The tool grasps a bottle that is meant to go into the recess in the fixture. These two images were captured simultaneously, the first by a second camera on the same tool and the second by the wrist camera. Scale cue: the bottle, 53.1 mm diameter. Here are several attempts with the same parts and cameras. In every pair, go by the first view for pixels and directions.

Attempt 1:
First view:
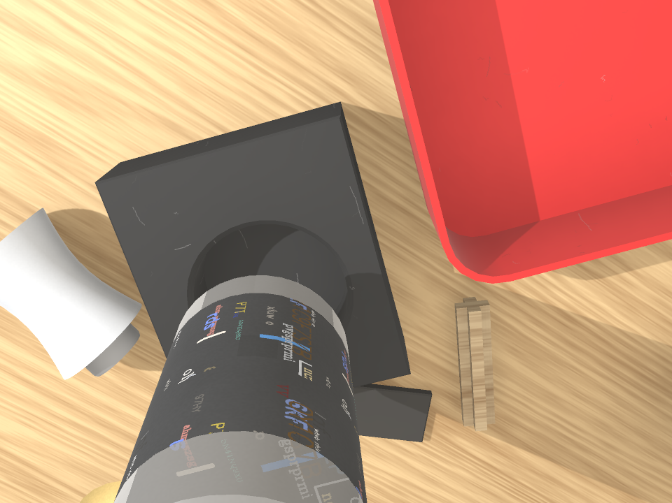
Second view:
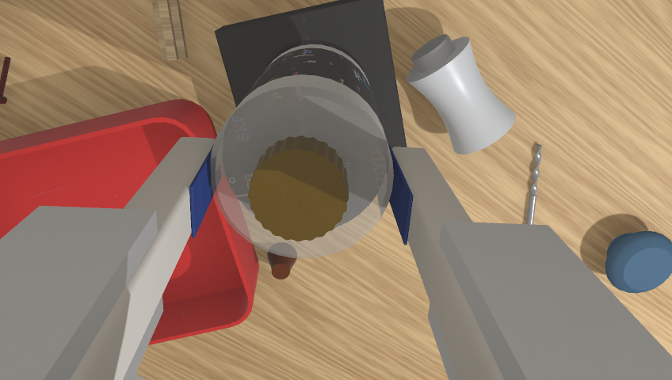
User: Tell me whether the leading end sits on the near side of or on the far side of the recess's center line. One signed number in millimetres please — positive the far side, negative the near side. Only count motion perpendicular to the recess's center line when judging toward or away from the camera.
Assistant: 3.9

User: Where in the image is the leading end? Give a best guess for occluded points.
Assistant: (262, 351)

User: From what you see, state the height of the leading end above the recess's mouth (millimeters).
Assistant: 30.0

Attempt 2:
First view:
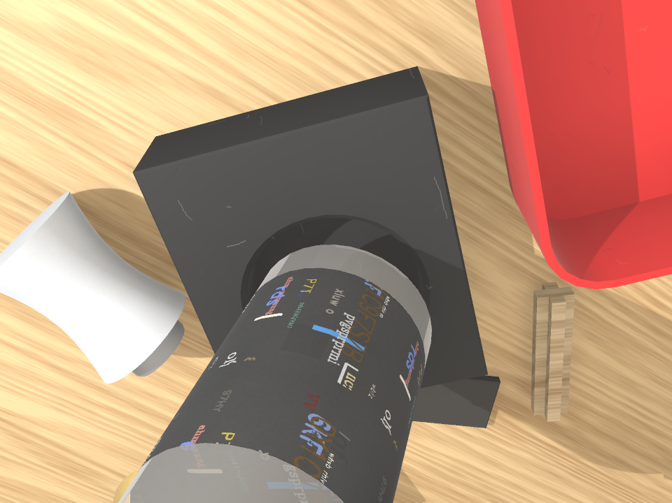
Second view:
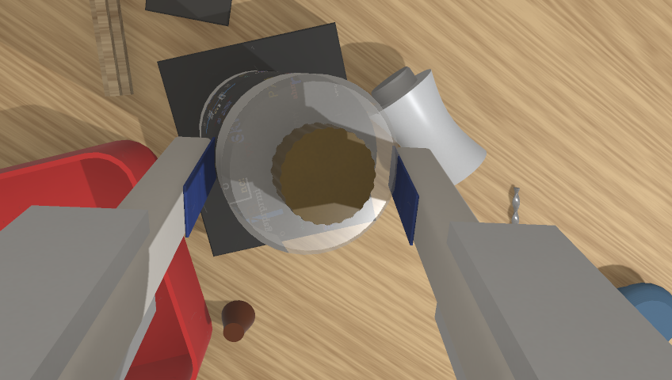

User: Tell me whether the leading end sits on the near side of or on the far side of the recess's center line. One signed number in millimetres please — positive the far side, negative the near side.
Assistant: 2.2

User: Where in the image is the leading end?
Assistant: (344, 318)

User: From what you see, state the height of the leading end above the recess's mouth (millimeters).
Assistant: 7.3

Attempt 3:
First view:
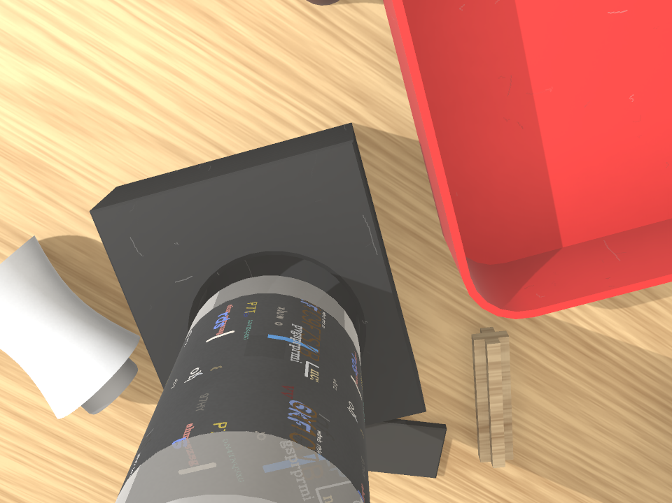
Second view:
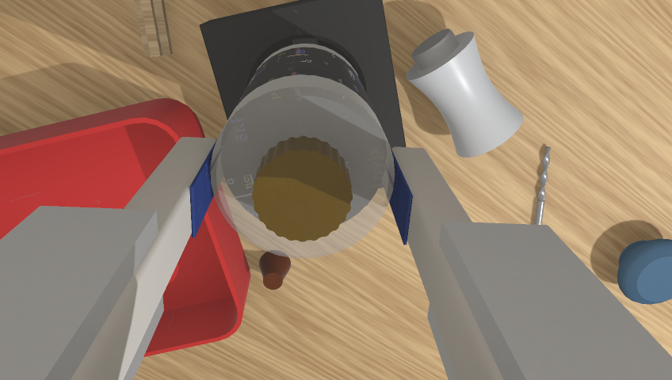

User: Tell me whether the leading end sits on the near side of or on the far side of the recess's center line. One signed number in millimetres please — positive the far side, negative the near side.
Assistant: 0.0

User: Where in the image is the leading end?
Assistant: (274, 351)

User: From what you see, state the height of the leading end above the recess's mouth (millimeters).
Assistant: 12.0

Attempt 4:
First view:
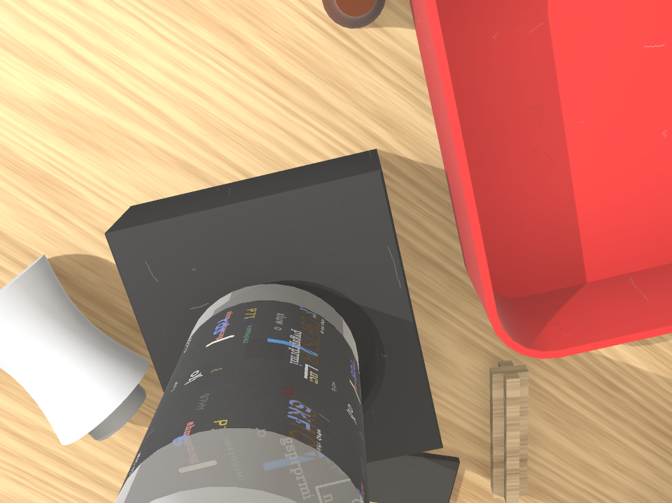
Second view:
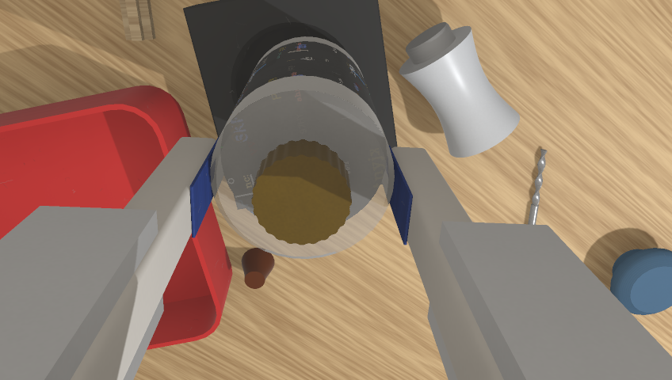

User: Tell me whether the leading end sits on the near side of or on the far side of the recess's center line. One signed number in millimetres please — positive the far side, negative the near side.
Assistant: -1.7

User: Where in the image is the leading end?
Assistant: (272, 361)

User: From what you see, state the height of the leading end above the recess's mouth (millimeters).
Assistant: 2.2

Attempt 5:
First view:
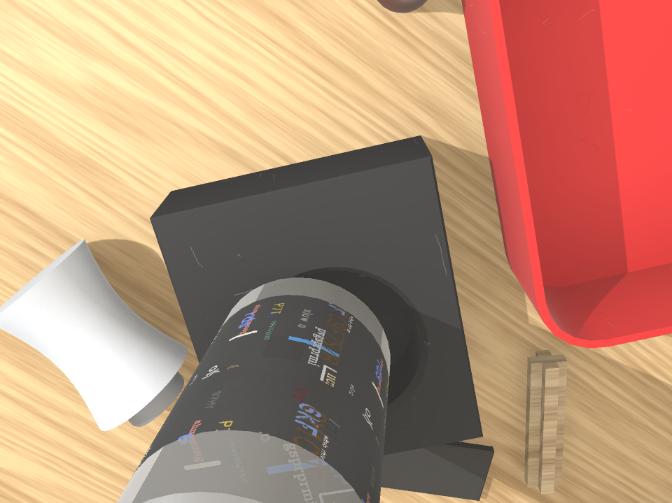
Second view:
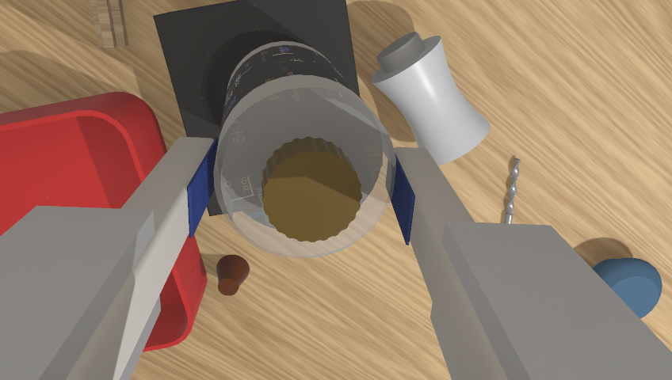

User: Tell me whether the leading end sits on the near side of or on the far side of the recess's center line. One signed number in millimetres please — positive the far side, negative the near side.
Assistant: -0.5

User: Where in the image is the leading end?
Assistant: (304, 354)

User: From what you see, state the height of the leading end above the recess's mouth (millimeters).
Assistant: 2.9
